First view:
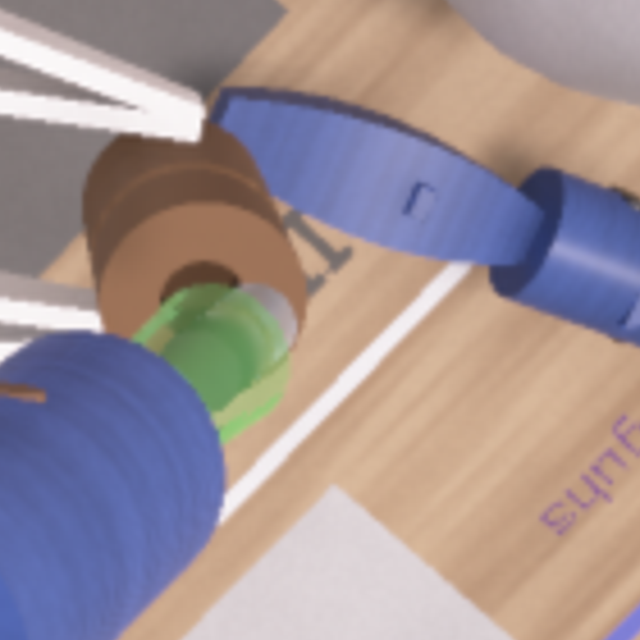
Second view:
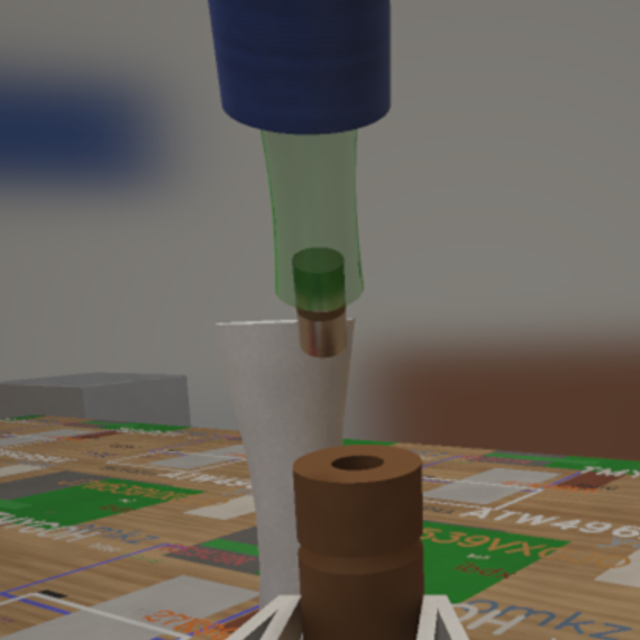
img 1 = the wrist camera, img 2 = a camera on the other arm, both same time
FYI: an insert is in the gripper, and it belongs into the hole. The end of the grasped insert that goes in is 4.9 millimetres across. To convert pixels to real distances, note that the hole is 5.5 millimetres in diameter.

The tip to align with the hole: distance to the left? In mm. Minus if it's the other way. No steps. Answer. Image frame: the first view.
+3
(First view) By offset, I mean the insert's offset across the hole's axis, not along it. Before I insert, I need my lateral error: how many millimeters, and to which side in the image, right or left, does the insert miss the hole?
3 mm, right
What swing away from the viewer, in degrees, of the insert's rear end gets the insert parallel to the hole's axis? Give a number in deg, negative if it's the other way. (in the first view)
+9.5
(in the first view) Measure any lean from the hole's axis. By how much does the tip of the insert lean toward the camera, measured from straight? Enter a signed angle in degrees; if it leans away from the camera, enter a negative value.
-9.5°
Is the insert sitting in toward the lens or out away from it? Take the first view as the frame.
in
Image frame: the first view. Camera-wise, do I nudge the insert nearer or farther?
farther
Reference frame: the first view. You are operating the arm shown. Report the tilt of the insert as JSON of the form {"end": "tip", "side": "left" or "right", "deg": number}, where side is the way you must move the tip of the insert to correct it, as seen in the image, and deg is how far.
{"end": "tip", "side": "left", "deg": 24.2}
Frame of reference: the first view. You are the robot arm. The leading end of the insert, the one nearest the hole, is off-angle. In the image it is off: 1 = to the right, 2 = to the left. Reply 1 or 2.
1
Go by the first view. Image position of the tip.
[258, 321]
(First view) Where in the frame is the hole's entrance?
[203, 302]
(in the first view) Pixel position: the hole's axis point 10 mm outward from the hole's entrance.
[218, 355]
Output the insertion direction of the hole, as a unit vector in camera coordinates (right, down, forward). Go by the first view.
[0.04, -0.29, 0.96]
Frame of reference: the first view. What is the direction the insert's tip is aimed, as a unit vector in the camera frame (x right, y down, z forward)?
[0.47, -0.25, 0.84]
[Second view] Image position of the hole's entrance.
[357, 462]
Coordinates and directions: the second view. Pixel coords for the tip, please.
[323, 344]
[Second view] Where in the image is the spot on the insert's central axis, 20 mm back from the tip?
[311, 157]
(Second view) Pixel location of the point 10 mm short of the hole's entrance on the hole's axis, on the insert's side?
[354, 368]
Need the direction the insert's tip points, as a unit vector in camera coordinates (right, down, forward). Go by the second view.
[-0.06, 0.76, 0.65]
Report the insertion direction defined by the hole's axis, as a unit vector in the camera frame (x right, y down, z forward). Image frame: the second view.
[0.00, 0.97, 0.26]
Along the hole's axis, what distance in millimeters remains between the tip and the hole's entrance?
12 mm
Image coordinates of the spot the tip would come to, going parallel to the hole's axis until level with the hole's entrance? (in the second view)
[329, 458]
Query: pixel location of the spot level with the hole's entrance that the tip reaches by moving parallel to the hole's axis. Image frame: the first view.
[236, 258]
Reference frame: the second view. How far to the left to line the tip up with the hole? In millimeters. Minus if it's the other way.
-3
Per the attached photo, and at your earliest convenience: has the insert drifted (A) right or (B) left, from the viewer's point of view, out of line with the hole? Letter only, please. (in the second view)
B
